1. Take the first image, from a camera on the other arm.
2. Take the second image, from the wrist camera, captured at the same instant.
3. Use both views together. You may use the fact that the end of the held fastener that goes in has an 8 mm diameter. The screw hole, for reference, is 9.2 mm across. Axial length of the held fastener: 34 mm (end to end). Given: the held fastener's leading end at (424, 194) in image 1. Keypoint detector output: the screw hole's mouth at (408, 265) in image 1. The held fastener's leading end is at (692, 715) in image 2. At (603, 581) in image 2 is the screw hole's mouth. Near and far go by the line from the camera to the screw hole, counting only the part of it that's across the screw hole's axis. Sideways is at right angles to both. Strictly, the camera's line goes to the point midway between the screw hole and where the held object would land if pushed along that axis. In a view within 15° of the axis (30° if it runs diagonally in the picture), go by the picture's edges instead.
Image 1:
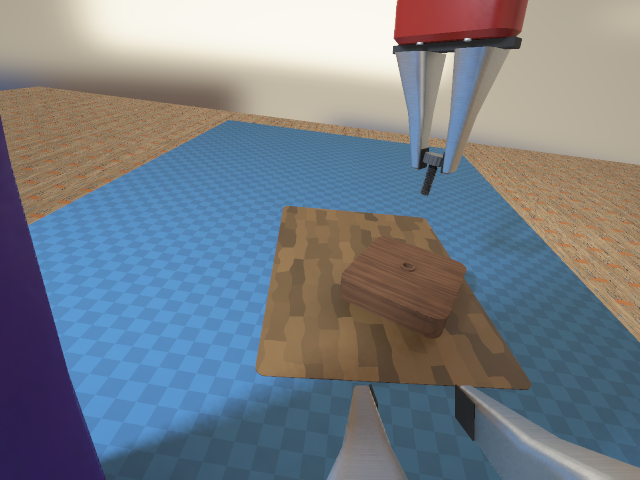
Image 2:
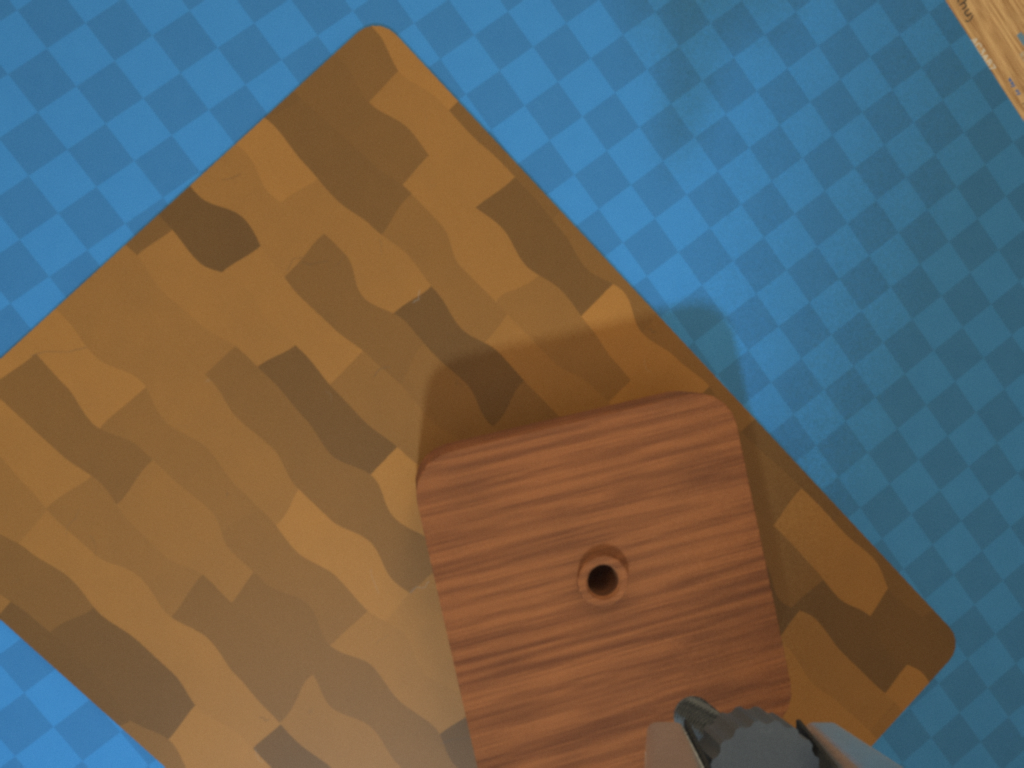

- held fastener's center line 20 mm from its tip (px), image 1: (431, 171)
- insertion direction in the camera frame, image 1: [-0.10, 0.86, 0.50]
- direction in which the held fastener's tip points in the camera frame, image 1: [-0.18, 0.89, 0.42]
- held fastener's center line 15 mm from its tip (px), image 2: (720, 742)
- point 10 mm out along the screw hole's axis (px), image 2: (612, 590)
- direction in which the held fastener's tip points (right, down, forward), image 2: [-0.14, 0.10, 0.99]
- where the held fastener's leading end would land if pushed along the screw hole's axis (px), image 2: (601, 603)
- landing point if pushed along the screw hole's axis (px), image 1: (404, 267)
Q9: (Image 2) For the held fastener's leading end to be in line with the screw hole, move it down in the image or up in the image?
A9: up
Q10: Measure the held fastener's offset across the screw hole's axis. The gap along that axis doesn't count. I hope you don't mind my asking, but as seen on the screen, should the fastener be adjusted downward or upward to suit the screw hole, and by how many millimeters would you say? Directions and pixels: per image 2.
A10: Upward, 7 mm
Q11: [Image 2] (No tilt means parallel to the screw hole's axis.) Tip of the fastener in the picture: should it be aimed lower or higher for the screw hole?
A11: higher
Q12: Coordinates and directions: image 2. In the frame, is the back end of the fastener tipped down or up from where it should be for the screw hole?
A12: up
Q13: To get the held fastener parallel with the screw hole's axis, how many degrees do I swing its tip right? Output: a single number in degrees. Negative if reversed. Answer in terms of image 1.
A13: 3
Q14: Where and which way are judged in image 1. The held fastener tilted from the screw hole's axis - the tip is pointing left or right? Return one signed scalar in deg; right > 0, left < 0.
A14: -3
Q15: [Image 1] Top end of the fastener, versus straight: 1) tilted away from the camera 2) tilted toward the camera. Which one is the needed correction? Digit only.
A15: 2
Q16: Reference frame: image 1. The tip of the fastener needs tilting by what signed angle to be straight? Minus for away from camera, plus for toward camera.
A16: -6°
